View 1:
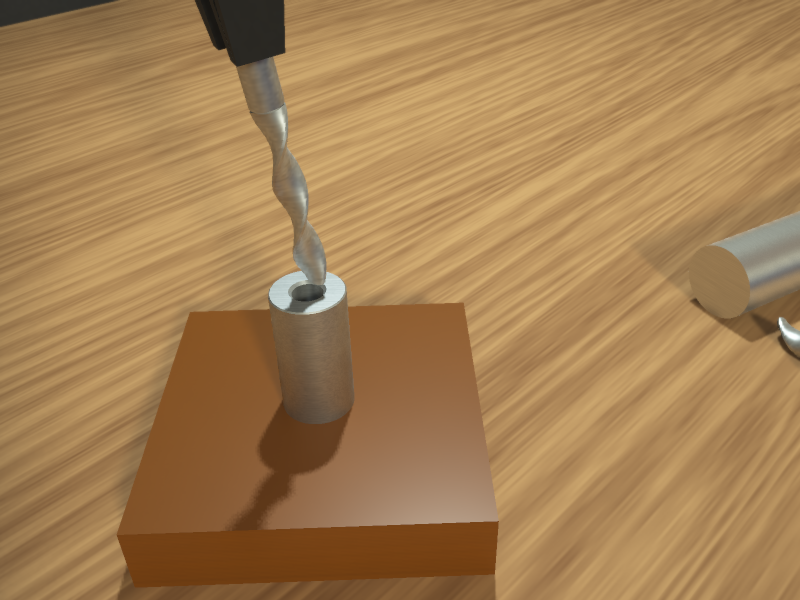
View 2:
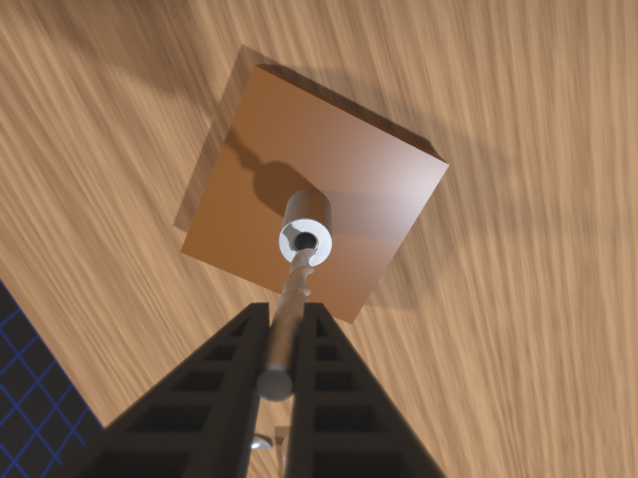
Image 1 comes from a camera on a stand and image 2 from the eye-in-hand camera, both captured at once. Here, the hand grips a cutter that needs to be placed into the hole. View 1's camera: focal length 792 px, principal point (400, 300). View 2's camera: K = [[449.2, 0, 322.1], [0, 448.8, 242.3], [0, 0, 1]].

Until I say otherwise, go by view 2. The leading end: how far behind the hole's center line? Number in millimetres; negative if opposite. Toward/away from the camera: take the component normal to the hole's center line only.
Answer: +2.8
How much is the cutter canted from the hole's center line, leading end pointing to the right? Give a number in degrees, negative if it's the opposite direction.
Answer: +2
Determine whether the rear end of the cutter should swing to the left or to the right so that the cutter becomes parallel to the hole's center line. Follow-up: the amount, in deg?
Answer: Right, 2°
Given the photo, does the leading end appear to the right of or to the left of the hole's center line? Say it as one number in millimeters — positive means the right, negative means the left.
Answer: +0.4
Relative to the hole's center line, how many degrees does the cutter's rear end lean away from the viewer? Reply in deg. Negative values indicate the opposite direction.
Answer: -9
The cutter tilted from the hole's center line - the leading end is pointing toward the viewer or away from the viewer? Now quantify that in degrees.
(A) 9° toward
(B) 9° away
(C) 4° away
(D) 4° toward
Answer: B
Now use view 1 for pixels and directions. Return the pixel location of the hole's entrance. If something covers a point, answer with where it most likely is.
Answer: (307, 290)
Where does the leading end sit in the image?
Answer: (315, 277)
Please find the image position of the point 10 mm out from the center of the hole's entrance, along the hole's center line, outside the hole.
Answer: (304, 260)
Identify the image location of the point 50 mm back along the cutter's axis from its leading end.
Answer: (271, 120)
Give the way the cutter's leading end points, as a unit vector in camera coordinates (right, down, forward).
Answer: [0.15, 0.76, 0.64]
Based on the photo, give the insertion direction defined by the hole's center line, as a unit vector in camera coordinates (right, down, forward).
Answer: [0.02, 0.82, 0.57]
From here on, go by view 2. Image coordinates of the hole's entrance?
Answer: (305, 243)
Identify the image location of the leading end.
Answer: (305, 253)
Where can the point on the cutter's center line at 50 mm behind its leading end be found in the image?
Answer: (294, 298)
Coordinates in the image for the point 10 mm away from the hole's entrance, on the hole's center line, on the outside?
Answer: (304, 253)
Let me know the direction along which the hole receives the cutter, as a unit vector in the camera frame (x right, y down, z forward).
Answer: [0.01, -0.40, 0.92]
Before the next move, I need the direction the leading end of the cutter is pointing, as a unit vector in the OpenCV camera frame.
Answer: [0.03, -0.25, 0.97]
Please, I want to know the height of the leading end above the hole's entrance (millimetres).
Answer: 3.5 mm
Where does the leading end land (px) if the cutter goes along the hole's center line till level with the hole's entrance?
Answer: (305, 249)
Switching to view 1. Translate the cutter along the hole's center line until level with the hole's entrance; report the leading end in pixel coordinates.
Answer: (316, 287)
